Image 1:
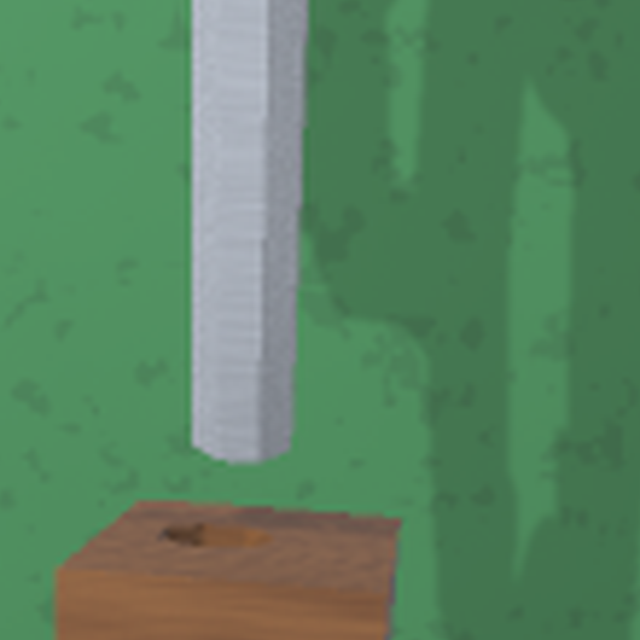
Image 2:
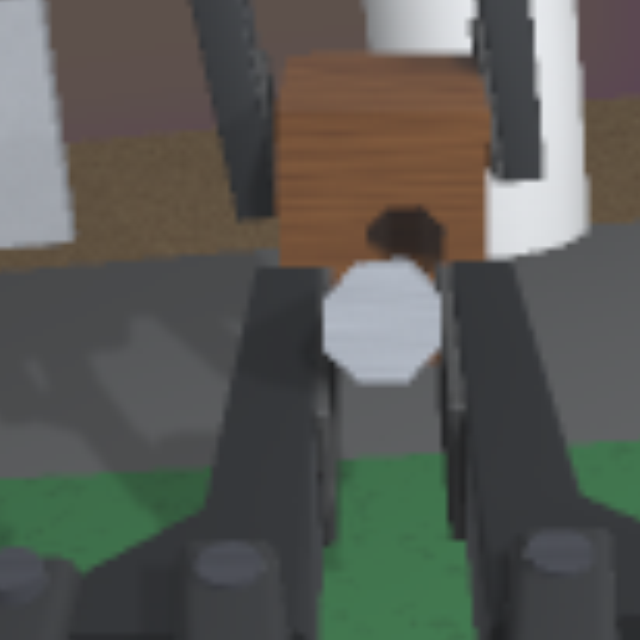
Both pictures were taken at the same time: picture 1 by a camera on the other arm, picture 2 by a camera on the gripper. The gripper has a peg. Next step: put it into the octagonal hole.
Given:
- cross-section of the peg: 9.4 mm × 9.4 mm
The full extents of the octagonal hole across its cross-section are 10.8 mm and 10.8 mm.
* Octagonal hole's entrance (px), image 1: (216, 535)
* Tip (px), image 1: (243, 438)
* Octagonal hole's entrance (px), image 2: (406, 243)
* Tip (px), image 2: (394, 294)
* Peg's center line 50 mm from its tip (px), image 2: (388, 308)
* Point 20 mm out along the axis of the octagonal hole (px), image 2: (408, 300)
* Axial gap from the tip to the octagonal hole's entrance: 9.3 mm
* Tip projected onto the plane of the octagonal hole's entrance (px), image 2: (393, 268)
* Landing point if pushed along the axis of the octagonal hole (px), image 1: (238, 530)

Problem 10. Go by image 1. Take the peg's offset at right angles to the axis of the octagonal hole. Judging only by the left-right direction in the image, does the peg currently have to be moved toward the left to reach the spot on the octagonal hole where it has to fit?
Yes

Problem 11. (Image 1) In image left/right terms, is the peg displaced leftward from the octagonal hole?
No

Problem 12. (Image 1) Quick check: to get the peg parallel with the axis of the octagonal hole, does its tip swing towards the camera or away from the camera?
Towards

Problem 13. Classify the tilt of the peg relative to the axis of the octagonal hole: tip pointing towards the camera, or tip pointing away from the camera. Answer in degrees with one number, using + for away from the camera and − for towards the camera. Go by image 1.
21

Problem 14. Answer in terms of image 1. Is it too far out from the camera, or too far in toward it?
Too far out from the camera, 3.4 mm.

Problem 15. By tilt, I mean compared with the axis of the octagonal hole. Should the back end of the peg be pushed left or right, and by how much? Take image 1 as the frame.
Right, 2°

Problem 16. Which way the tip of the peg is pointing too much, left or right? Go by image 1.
It points too much to the right.

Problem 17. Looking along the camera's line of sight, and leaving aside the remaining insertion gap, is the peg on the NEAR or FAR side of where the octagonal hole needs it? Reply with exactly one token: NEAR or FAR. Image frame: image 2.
FAR

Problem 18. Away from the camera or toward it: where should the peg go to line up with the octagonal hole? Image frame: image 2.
Toward it
